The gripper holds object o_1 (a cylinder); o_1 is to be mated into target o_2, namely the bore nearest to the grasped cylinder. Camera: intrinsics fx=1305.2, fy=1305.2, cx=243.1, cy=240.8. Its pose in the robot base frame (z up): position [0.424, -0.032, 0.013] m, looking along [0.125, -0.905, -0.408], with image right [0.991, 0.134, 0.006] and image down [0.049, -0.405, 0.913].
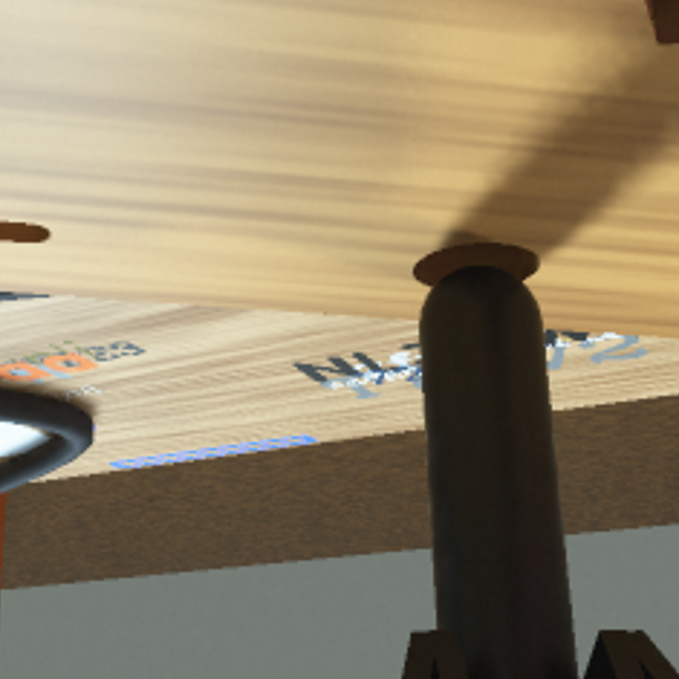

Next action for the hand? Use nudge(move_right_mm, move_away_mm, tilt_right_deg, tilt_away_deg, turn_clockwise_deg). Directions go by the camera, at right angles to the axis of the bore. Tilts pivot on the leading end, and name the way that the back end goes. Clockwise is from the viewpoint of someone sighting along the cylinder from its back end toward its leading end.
nudge(0.0, -0.1, 0, 0, 0)
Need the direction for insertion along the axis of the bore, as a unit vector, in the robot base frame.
[0.00, 0.00, -1.00]
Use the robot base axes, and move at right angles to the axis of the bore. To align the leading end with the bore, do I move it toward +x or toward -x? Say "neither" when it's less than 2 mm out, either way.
neither
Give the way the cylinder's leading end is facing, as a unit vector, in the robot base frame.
[0.00, 0.00, -1.00]
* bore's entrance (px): (476, 268)
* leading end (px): (475, 270)
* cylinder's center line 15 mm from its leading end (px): (492, 482)
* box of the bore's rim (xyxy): [412, 242, 540, 291]
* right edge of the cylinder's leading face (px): (503, 268)
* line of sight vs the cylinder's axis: 68°
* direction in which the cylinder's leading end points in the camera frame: [0.00, -0.91, 0.41]
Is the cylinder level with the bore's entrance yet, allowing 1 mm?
yes
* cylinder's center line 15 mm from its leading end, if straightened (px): (494, 482)
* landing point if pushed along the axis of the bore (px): (475, 268)
